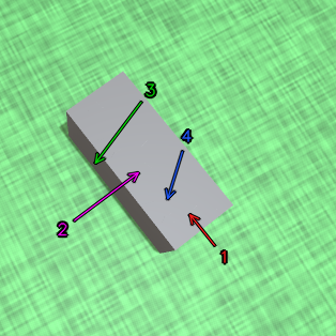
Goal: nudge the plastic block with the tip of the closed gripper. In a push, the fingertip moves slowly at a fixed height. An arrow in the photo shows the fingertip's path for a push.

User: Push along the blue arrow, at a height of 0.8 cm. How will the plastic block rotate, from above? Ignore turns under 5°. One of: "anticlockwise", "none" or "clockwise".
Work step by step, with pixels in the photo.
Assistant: The push goes from (182, 151) to (167, 198).
In the photo, it goes mostly down.
The center of mass is at (142, 166). Projected to the push's height, it's at (138, 172).
The push's line passes right of the center of mass.
Pushing down, right of the center of mass, turns it clockwise.
Answer: clockwise
